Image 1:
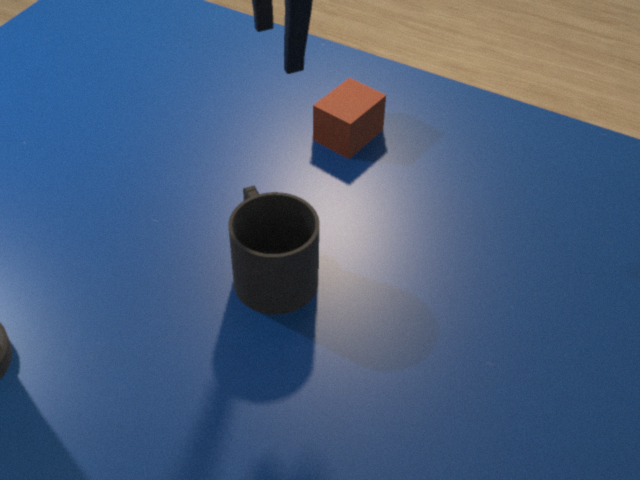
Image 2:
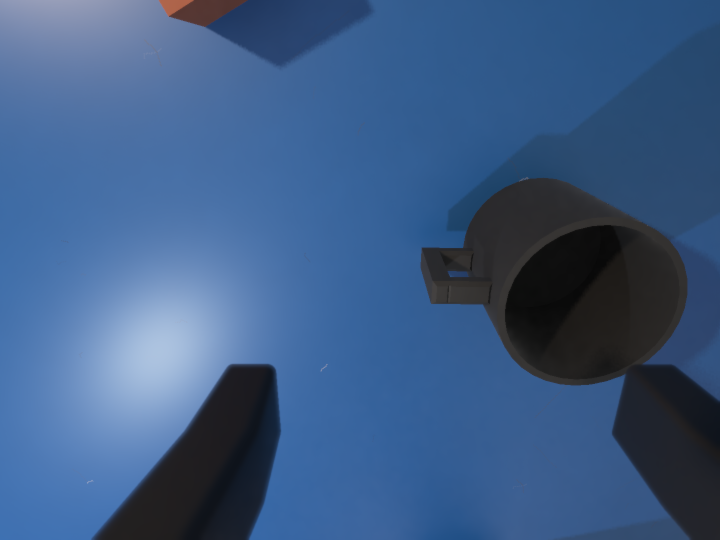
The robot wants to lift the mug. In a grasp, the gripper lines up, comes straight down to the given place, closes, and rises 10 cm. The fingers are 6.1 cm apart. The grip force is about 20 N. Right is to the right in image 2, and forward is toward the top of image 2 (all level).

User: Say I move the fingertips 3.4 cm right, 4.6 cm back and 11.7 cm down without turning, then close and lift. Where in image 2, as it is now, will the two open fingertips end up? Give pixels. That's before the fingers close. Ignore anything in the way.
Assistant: [406, 321] and [546, 321]

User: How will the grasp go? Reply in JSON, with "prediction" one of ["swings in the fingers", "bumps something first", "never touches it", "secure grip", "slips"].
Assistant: {"prediction": "never touches it"}

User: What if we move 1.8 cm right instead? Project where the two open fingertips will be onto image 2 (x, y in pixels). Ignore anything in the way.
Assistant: [376, 402] and [717, 403]

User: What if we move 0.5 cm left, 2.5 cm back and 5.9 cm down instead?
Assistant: [297, 347] and [493, 347]

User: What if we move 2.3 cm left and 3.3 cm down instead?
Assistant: [204, 316] and [456, 316]

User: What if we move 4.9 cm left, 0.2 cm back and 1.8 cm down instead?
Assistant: [65, 355] and [346, 355]
